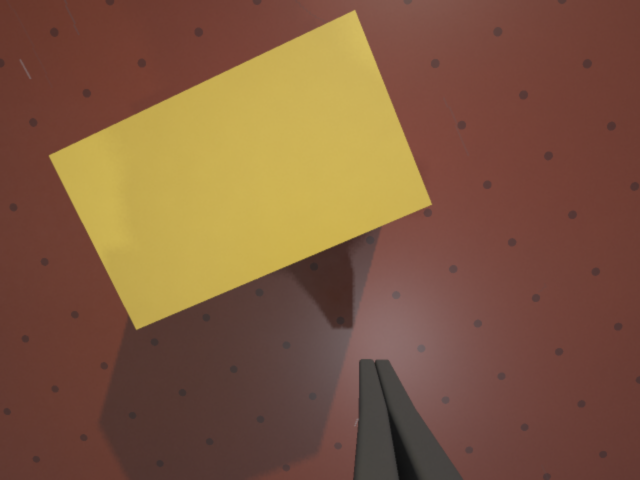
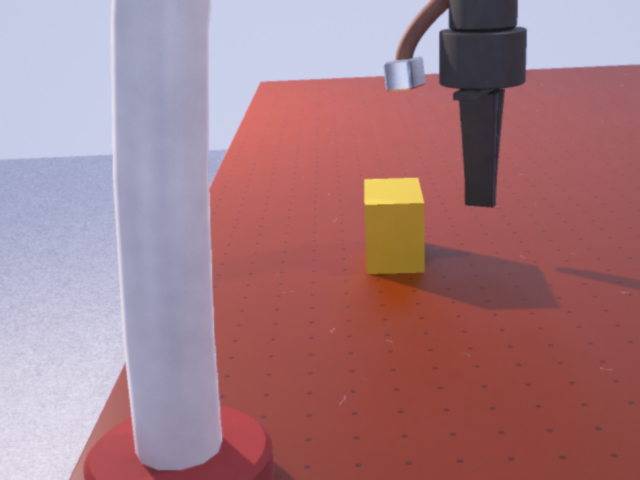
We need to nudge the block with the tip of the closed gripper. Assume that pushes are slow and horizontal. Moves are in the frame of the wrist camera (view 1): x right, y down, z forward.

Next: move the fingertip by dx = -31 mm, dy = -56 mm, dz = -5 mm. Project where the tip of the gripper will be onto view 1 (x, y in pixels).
(267, 207)

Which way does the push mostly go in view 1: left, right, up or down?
up

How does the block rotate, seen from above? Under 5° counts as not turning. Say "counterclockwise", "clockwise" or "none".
none

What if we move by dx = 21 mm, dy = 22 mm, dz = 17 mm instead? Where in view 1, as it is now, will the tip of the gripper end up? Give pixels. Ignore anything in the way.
(427, 438)

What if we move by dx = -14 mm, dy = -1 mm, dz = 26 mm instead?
(324, 361)

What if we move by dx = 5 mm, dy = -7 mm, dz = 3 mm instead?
(389, 370)

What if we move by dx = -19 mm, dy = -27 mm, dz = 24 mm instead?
(313, 293)

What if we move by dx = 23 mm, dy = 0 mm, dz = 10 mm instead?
(439, 383)
